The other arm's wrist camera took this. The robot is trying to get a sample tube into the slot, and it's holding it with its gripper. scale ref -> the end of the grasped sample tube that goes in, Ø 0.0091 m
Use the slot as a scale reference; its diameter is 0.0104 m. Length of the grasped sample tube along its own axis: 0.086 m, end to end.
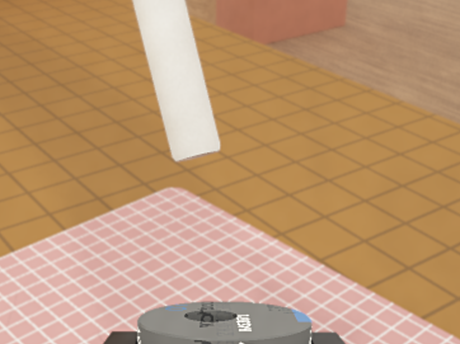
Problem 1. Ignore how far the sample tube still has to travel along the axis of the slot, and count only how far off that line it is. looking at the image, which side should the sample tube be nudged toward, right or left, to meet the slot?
right

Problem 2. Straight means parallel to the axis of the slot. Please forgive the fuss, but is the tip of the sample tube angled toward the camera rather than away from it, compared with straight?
Yes

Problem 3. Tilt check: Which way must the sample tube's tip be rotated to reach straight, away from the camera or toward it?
The tip must be rotated 3° away from the camera.

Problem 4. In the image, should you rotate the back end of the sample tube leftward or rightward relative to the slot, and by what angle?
Rightward, 14°

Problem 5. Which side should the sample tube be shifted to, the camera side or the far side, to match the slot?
The far side, 2.3 mm.

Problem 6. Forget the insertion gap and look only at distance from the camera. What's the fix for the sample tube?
Move it away from the camera.

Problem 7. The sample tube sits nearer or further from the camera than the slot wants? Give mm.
Nearer, 2.3 mm.
